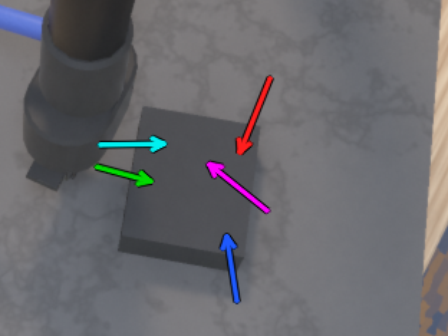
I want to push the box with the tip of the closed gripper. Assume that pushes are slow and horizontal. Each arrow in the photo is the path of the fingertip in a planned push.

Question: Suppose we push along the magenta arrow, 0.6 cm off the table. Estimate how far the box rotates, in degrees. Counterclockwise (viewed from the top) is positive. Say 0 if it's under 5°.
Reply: 18
